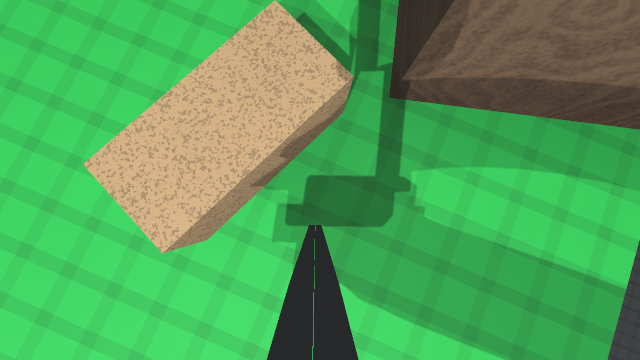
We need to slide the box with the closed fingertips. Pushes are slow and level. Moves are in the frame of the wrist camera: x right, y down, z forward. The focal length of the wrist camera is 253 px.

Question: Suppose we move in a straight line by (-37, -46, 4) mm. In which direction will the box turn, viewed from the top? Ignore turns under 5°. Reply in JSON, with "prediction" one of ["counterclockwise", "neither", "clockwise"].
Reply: {"prediction": "neither"}

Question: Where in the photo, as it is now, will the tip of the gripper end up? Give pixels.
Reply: (250, 147)

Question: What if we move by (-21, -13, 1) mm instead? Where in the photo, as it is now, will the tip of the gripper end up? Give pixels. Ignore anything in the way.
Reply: (277, 204)

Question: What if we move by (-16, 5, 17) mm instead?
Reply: (290, 232)

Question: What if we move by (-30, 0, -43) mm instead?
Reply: (235, 251)

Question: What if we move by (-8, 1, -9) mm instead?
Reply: (298, 234)

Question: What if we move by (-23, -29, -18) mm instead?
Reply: (267, 175)

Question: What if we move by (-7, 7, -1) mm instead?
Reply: (302, 243)
